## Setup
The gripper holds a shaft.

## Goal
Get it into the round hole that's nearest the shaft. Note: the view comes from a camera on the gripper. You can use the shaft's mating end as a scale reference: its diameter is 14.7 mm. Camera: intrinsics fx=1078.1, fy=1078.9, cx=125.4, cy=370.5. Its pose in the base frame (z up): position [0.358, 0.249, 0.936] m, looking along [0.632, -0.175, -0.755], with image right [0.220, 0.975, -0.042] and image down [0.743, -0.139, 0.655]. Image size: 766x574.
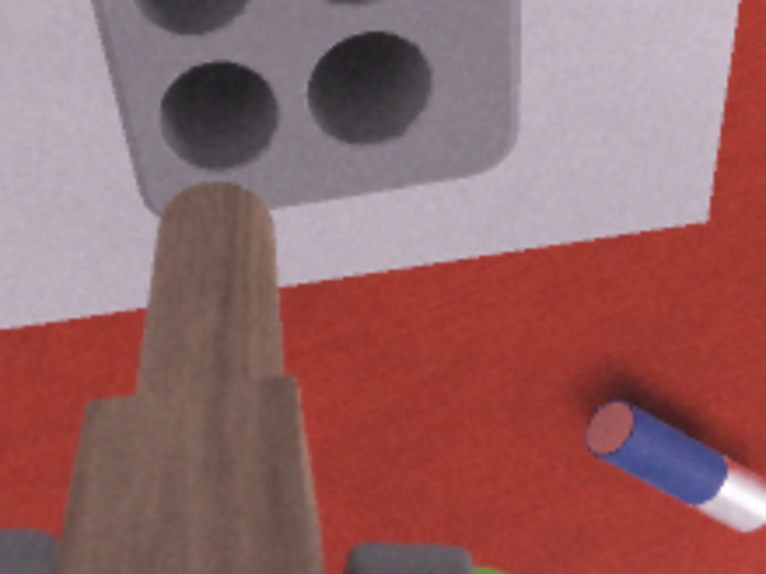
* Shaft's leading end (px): (216, 235)
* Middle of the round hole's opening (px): (218, 118)
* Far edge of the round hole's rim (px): (220, 171)
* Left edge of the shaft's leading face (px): (157, 237)
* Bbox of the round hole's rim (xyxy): [158, 63, 278, 171]
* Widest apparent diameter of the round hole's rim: 119 px
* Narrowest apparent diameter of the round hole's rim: 107 px
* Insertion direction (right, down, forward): [0.04, -0.65, 0.75]
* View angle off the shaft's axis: 27°
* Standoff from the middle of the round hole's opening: 31.4 mm
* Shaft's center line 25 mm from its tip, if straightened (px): (220, 366)

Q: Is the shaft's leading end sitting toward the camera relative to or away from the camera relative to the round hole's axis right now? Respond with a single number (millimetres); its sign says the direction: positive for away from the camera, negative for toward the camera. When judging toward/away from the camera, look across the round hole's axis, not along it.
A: -0.6

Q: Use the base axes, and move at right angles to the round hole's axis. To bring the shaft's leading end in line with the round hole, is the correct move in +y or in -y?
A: +y

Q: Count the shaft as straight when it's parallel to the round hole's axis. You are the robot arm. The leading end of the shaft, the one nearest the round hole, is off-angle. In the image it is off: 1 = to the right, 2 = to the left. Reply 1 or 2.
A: 1

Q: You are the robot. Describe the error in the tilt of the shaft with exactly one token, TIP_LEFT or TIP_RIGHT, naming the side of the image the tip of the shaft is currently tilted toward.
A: TIP_RIGHT

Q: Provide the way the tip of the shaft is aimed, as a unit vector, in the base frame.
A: [0.12, 0.02, -0.99]

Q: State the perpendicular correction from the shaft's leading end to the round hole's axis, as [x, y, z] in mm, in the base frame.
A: [0.7, 0.9, 0.0]

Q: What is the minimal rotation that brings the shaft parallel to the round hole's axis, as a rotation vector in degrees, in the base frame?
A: [-1, 7, 0]

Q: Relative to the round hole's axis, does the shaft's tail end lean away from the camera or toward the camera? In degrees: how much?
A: 7° toward
